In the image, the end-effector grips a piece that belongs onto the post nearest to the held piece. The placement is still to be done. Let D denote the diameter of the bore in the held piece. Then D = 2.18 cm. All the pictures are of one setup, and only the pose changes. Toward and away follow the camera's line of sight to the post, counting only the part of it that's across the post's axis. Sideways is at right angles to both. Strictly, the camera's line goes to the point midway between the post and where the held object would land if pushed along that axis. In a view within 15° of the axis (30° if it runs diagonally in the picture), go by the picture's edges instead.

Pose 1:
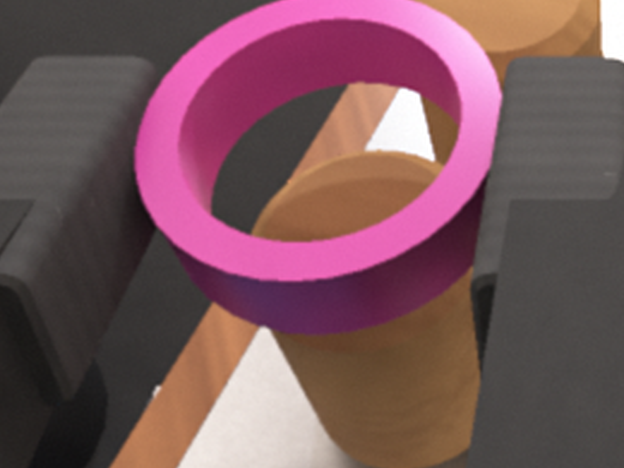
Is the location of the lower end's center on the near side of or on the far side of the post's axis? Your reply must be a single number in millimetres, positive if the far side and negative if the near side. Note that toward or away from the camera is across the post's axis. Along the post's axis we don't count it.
0

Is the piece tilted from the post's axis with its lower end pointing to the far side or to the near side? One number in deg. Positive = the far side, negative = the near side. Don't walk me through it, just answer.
0.0

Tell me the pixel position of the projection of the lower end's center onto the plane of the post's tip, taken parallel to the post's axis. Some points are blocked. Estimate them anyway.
(361, 233)

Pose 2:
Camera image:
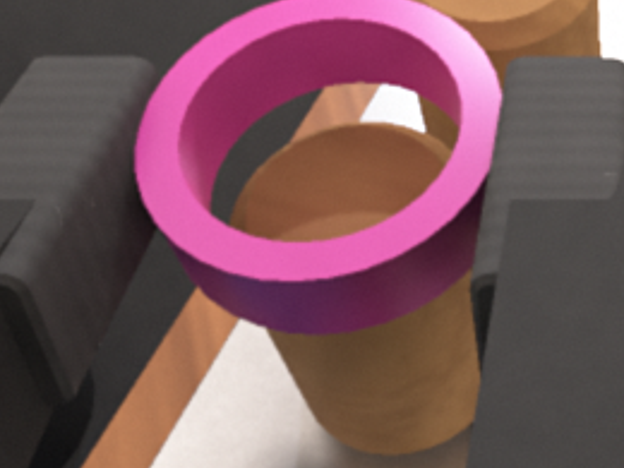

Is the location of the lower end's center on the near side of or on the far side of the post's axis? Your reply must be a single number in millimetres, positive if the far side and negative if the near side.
0

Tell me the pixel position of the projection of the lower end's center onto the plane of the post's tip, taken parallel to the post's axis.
(350, 204)

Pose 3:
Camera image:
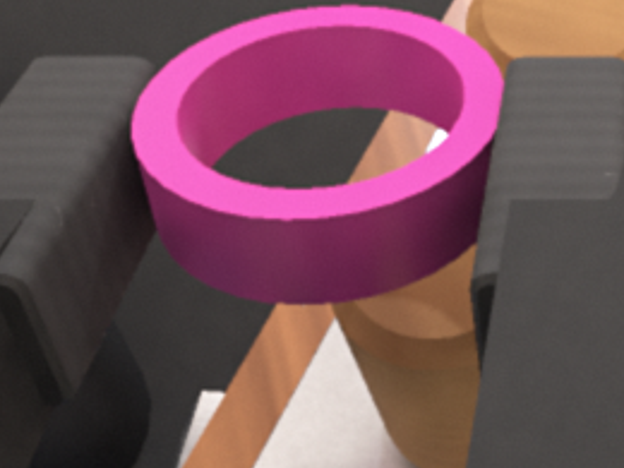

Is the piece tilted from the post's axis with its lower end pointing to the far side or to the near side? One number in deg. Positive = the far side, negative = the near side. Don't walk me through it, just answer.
-14.7

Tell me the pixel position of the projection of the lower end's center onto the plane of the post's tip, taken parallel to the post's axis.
(363, 255)
